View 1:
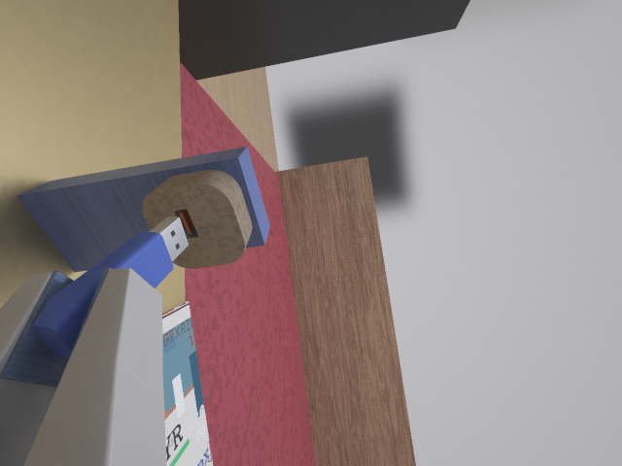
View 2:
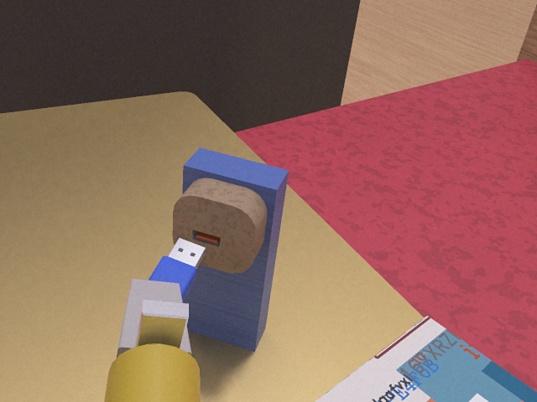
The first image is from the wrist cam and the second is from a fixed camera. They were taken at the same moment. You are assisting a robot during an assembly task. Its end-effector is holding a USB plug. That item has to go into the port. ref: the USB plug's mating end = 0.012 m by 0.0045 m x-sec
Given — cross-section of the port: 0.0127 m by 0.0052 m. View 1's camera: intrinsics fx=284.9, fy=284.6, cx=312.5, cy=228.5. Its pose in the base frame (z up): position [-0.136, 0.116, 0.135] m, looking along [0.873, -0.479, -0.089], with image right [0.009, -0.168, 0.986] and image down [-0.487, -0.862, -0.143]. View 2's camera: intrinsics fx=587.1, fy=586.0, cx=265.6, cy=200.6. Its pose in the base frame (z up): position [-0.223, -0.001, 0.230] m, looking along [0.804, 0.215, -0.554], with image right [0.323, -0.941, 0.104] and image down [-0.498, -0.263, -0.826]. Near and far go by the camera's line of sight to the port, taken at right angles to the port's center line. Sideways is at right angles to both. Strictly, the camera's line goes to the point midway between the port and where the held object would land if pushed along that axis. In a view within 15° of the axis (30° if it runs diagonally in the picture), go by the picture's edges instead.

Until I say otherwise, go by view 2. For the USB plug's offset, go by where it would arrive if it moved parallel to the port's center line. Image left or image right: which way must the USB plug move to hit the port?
Image right

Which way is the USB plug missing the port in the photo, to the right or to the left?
It's missing it to the left.

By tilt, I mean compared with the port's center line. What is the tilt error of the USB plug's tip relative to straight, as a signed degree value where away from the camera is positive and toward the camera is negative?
-9.9°

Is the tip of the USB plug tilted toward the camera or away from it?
toward

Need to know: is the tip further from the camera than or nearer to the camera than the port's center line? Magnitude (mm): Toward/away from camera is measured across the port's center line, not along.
nearer, 0.8 mm

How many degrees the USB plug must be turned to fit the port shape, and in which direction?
7.3° counterclockwise
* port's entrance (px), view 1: (186, 224)
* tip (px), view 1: (179, 230)
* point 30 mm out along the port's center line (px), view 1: (147, 273)
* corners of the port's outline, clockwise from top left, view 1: (173, 211), (186, 209), (198, 237), (186, 238)
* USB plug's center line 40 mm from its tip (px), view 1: (82, 317)
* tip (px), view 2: (192, 245)
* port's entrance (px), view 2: (206, 238)
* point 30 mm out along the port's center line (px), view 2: (175, 281)
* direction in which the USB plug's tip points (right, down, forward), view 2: [0.32, -0.65, 0.69]
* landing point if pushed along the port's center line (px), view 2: (201, 233)
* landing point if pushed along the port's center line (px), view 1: (189, 218)

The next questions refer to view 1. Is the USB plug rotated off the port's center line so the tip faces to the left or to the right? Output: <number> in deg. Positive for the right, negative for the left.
6.6

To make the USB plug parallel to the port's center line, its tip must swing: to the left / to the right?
left
